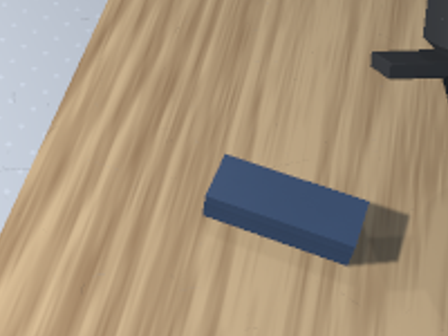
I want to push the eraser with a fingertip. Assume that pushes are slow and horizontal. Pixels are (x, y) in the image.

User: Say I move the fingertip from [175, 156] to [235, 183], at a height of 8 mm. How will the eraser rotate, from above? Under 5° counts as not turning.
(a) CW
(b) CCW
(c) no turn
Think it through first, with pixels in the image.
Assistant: In the image, it goes mostly right.
The center of mass is at [284, 208].
The push's line passes through the center of mass.
Pushing right, through the center of mass, slides it with almost no turn.
Answer: c
